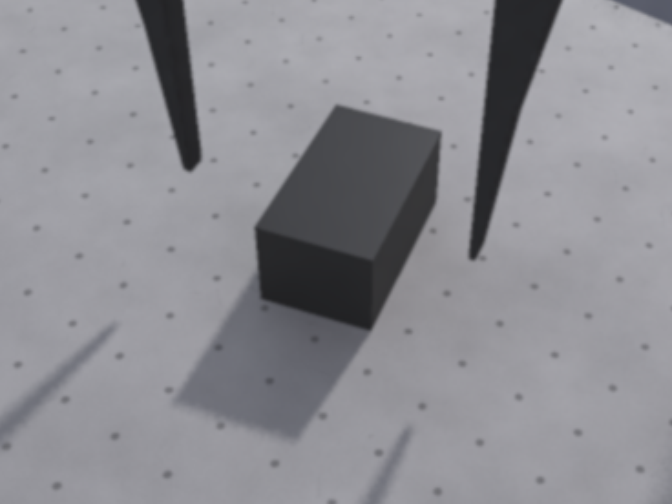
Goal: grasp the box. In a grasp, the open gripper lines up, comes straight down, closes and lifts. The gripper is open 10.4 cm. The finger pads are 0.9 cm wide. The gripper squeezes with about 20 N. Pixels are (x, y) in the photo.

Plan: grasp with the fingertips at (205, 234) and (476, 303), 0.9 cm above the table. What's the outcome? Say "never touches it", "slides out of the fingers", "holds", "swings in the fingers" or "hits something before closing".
holds
